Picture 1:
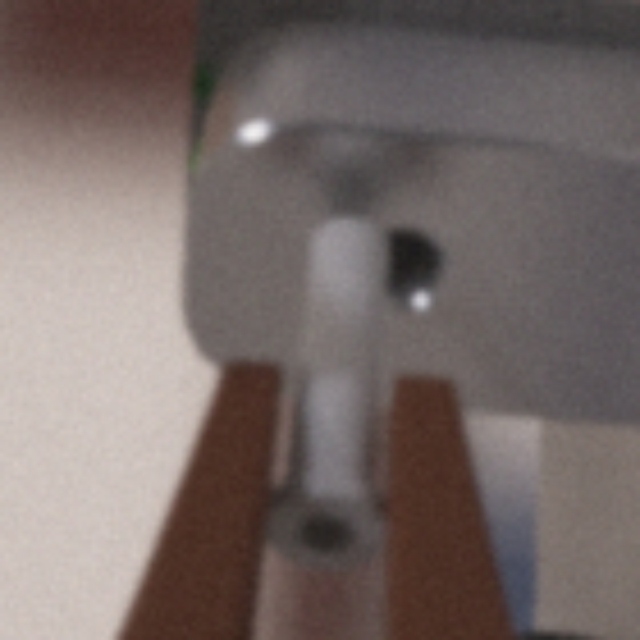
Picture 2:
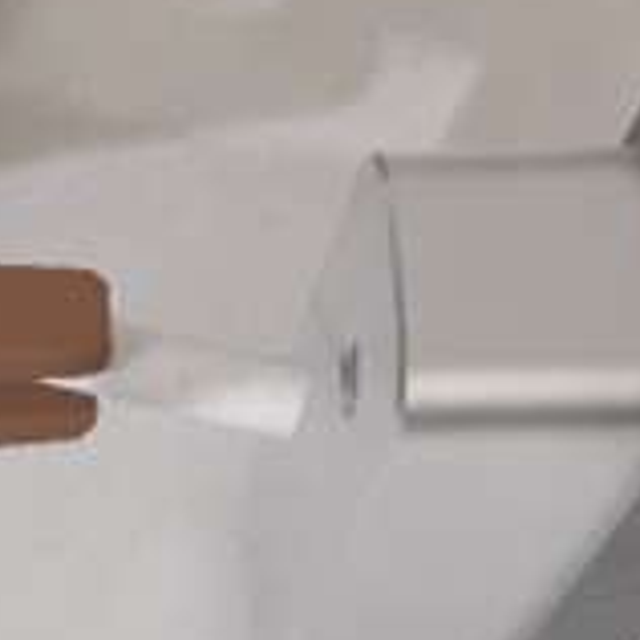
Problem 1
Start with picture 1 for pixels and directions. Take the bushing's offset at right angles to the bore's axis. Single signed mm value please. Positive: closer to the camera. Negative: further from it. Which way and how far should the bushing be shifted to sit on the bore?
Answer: -5
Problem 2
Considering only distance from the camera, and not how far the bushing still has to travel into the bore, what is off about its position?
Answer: It is too close to the camera
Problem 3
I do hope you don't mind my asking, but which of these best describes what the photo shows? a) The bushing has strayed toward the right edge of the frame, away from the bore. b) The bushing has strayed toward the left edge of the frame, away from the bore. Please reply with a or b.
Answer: b
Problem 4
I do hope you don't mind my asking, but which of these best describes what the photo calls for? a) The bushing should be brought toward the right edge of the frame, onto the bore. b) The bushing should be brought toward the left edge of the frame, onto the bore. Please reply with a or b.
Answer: a
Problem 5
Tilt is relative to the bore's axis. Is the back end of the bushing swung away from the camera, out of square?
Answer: Yes
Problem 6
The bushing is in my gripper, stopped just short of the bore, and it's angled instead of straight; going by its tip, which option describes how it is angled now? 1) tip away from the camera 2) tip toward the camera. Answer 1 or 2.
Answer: 2
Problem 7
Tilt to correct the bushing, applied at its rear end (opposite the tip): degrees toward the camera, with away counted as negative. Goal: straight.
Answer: 16°
